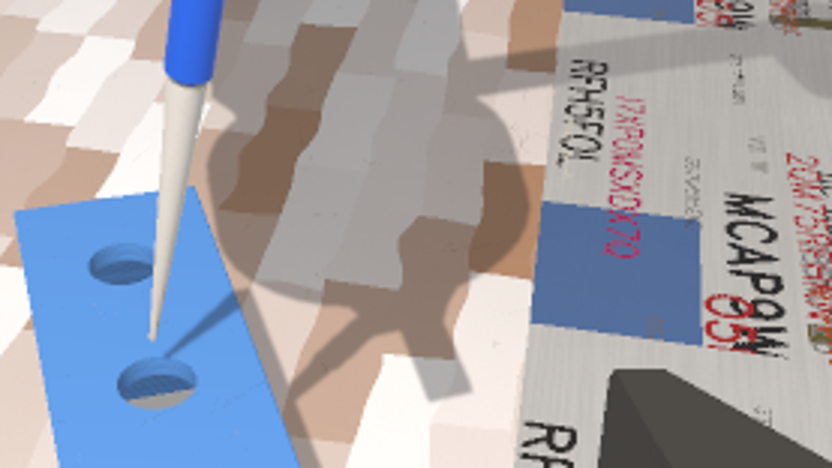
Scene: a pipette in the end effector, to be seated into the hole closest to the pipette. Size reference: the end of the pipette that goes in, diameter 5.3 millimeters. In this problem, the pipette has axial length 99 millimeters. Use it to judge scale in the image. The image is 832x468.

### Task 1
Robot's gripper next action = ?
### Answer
Swing the pipette's upper end 9.8° left and 6.2° farther from the camera, pivoting on its leading end. Then push it straight in.
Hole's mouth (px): [157, 382]
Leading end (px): [152, 338]
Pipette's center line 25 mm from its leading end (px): [169, 209]
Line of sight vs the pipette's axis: 45.5°
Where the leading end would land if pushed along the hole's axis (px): [156, 373]
